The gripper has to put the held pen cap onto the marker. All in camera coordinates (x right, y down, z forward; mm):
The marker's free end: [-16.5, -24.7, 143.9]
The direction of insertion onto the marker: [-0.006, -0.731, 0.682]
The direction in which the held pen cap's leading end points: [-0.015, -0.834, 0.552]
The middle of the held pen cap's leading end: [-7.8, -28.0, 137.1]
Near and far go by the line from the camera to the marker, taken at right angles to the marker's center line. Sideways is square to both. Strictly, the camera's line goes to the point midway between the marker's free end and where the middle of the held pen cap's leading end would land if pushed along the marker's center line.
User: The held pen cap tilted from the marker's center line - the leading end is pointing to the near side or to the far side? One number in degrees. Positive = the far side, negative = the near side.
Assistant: -9
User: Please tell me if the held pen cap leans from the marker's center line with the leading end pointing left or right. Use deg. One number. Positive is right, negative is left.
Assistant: -2
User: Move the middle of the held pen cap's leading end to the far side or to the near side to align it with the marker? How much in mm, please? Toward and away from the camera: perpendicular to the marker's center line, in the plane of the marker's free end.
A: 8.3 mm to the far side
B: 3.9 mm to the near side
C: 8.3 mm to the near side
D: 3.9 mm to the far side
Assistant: A
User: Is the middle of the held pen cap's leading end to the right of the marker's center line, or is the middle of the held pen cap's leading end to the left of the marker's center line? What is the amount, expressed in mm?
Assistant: right, 7.6 mm
